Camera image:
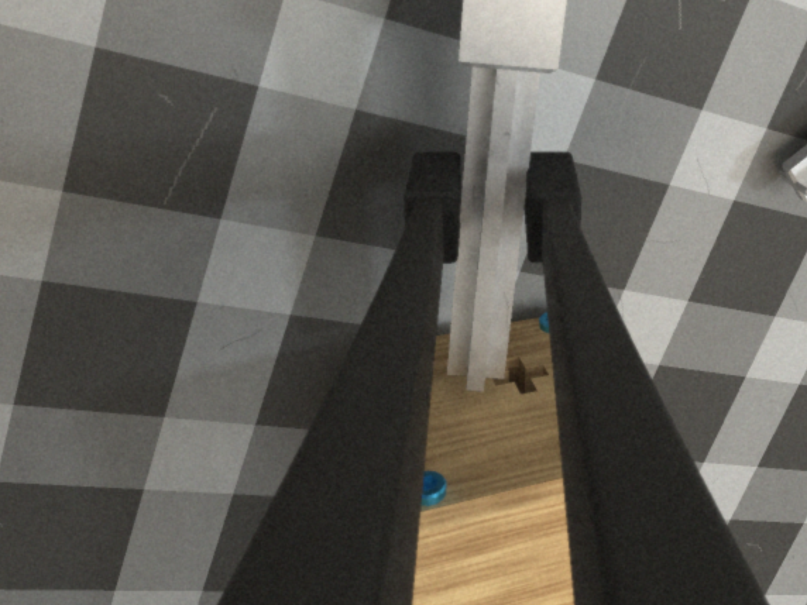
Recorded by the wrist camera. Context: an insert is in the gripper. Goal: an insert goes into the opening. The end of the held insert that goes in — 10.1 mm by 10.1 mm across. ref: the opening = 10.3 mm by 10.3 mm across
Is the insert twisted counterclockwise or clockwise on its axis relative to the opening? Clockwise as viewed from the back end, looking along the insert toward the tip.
Clockwise
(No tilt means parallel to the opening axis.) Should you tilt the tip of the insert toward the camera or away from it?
toward
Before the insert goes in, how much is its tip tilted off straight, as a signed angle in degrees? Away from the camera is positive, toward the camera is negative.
+2°
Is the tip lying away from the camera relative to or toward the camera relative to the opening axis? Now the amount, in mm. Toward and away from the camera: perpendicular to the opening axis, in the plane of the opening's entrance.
Toward, 4 mm
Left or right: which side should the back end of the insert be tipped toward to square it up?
Left
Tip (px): [475, 373]
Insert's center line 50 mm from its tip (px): [500, 117]
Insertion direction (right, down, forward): [0.00, 0.93, 0.37]
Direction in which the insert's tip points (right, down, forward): [-0.09, 0.91, 0.40]
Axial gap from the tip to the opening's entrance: 3 mm
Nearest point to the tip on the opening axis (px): [520, 360]
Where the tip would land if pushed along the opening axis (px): [475, 388]
